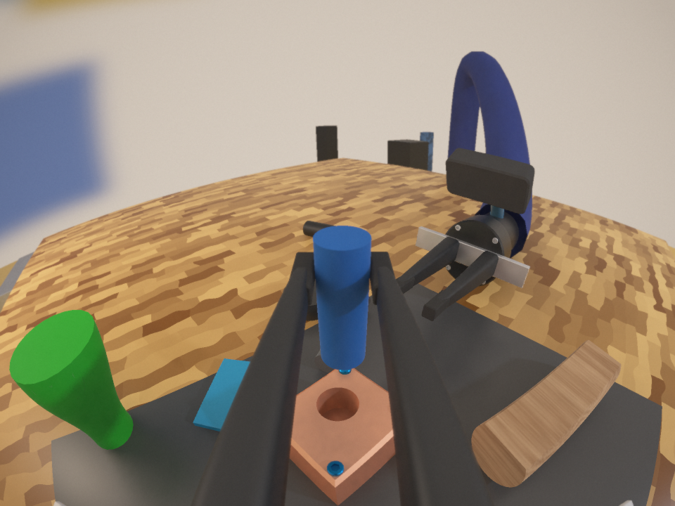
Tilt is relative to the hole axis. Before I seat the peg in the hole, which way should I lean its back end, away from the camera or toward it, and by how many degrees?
Away from the camera, by 2 degrees.
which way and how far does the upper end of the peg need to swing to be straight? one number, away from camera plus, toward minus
+2°
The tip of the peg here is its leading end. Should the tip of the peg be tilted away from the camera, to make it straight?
No
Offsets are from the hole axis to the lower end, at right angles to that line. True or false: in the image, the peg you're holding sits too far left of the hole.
False
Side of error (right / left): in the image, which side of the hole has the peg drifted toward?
Right
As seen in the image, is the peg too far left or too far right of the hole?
Too far right
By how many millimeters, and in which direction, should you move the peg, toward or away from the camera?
12 mm toward the camera
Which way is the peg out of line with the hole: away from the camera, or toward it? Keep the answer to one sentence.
It is out of line away from the camera.
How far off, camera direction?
12 mm too far from the camera.
